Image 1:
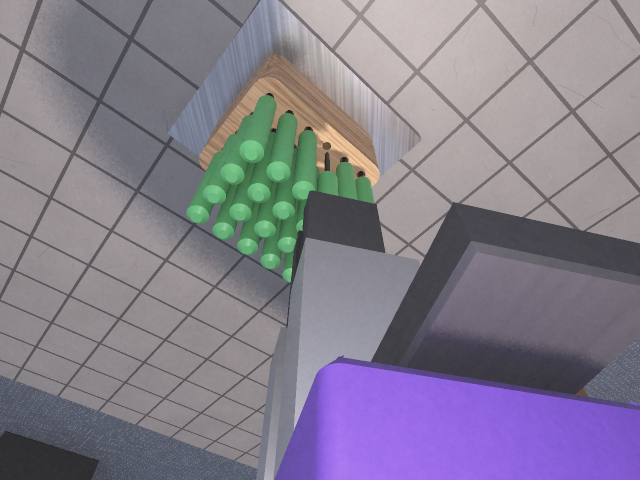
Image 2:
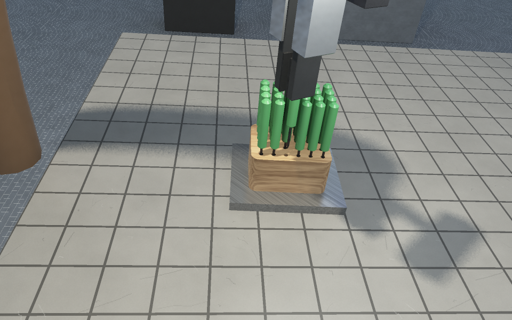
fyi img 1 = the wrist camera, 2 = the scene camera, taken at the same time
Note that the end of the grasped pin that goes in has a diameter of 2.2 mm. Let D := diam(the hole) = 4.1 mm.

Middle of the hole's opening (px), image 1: (326, 146)
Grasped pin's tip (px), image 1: (327, 151)
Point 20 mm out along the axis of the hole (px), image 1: (326, 165)
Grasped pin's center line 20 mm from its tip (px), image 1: (327, 172)
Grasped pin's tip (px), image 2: (287, 148)
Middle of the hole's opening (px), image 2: (285, 155)
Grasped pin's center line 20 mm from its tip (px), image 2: (290, 130)
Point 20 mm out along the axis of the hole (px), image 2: (288, 137)
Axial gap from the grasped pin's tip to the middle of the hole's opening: 7.8 mm
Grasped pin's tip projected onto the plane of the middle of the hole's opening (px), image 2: (286, 155)
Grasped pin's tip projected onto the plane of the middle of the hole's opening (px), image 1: (327, 144)
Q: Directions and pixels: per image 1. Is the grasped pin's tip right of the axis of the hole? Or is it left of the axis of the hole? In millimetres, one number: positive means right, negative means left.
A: 0.2
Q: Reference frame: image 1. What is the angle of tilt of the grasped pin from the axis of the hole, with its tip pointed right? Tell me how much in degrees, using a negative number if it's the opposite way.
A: 0
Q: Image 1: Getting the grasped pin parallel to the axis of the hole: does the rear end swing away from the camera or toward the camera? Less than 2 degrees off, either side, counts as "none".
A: none
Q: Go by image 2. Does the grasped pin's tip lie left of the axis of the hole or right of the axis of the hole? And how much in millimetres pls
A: Right, 0.5 mm
